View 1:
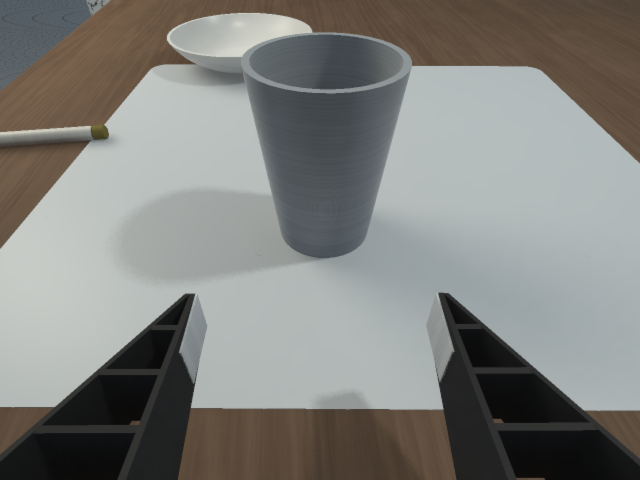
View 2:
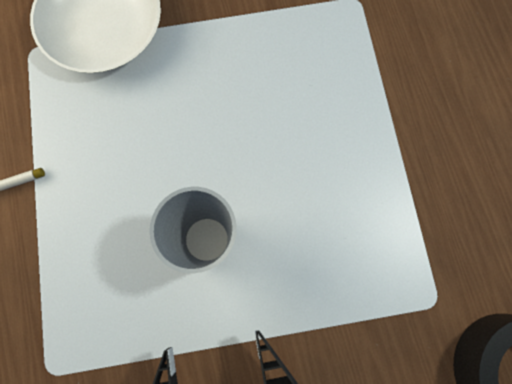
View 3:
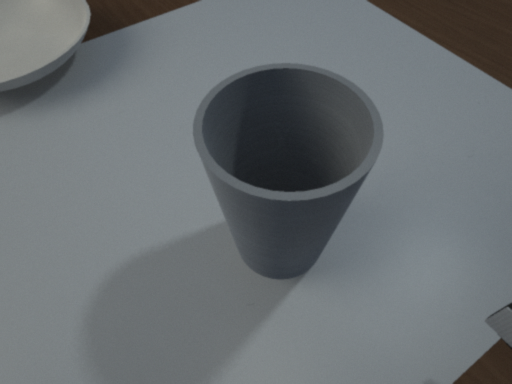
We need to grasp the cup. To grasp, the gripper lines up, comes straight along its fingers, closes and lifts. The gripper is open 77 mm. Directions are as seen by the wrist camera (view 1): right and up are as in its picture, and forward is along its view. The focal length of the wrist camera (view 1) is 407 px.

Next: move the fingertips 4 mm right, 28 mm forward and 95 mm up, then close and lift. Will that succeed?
Yes.

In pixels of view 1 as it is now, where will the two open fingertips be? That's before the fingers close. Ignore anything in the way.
[231, 64] and [421, 65]

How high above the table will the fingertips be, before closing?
97 mm

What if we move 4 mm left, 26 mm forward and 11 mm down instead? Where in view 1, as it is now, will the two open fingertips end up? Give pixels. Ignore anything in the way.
[211, 327] and [402, 327]

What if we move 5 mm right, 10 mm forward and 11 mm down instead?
[224, 335] and [436, 334]
